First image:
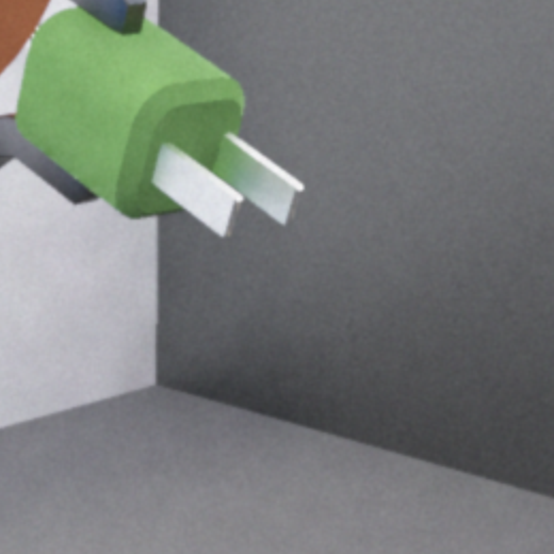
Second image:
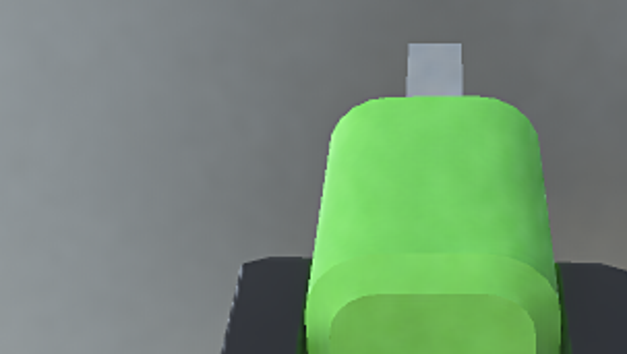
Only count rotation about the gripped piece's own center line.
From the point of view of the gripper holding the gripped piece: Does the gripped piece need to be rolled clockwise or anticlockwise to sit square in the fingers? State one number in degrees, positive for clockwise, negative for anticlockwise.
1.6
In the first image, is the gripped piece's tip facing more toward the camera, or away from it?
toward
